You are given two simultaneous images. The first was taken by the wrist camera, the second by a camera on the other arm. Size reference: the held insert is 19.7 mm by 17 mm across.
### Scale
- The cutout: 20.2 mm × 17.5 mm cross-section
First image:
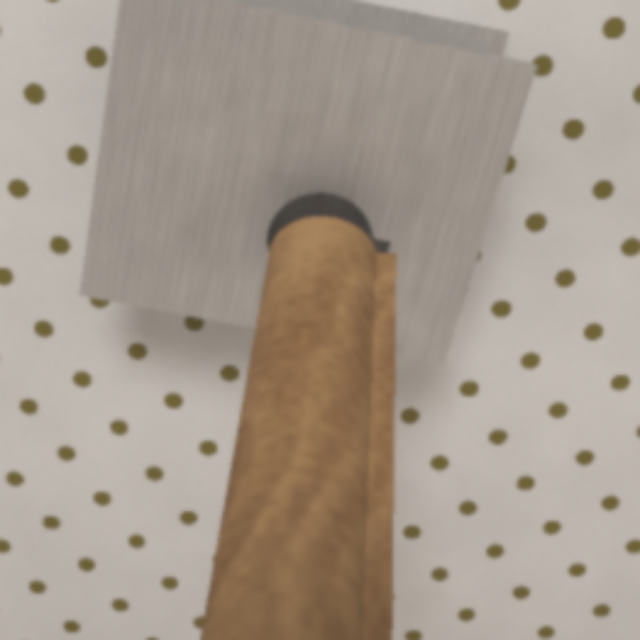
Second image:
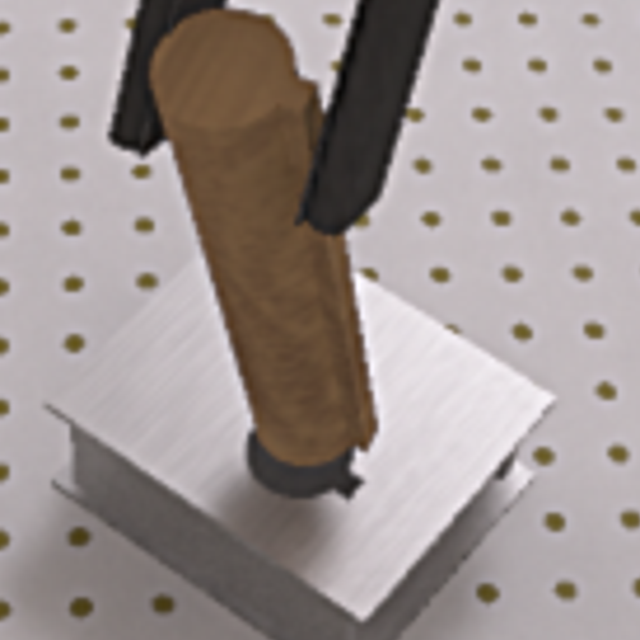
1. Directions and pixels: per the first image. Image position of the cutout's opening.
(319, 242)

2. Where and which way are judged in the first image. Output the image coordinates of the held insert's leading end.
(323, 260)

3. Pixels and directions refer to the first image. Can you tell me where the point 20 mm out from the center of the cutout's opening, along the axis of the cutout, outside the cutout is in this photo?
(321, 298)

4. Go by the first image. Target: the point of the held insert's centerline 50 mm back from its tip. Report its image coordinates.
(294, 532)

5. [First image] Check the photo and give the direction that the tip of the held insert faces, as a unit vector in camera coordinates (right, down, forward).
[0.10, -0.59, 0.80]

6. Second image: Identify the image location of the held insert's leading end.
(308, 415)

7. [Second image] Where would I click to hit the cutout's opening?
(299, 452)

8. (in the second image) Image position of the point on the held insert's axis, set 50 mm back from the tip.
(269, 255)

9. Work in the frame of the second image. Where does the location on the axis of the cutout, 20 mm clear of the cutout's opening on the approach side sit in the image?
(307, 377)

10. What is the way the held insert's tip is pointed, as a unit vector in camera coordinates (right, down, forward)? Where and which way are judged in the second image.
[0.17, 0.36, 0.92]

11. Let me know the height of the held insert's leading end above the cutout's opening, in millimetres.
9.1 mm

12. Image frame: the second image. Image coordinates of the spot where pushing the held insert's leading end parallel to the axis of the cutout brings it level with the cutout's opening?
(304, 448)

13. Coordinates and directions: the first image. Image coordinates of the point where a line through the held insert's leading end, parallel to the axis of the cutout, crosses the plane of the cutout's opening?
(322, 236)

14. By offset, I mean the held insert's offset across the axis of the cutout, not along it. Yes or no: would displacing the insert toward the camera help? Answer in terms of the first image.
No

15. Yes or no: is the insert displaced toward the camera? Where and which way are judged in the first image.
Yes

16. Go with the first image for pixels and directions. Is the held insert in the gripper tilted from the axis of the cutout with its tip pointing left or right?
right

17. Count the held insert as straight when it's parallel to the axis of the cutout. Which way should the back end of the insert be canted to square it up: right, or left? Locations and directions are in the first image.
It should be canted right.

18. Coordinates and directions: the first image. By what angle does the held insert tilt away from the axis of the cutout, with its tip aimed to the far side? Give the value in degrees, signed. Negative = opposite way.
-13.1

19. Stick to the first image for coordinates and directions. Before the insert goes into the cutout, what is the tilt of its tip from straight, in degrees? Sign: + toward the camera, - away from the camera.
+13.1°

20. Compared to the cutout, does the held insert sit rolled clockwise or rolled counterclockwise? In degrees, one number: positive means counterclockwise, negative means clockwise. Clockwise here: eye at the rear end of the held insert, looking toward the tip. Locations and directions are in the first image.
10.8
